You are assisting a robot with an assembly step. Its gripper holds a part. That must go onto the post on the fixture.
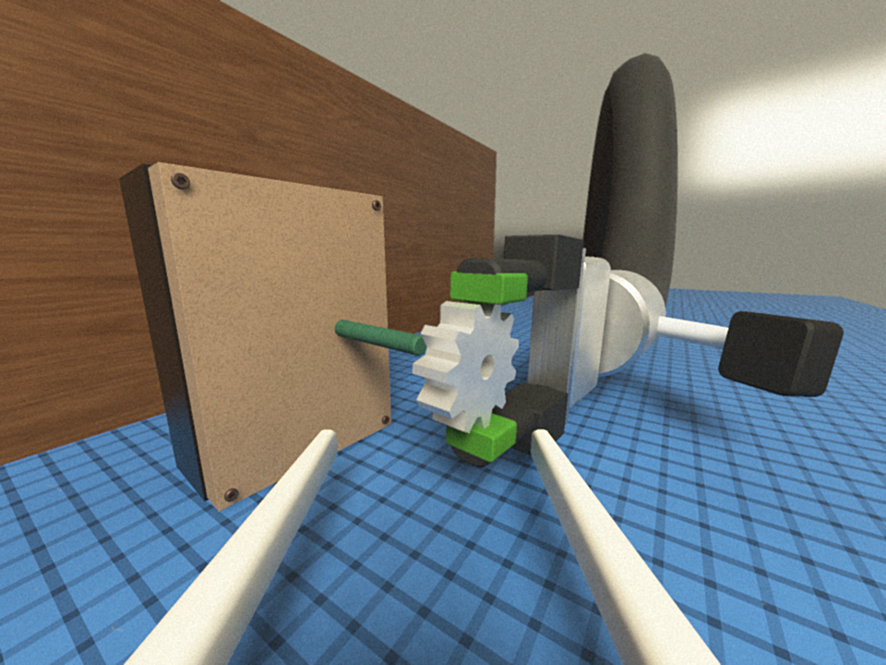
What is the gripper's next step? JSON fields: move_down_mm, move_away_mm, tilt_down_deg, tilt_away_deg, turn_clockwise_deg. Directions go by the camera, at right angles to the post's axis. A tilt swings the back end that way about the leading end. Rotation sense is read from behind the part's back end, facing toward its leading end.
{"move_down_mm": -2.2, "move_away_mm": 0.2, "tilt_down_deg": 0, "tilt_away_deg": 0, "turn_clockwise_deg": 0}
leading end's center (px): (455, 359)
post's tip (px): (421, 346)
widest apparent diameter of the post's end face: 18 px
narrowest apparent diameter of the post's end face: 12 px
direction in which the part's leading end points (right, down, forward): [-0.78, -0.14, 0.61]
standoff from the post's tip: 19.8 mm
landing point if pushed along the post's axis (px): (419, 350)
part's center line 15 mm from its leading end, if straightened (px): (487, 367)
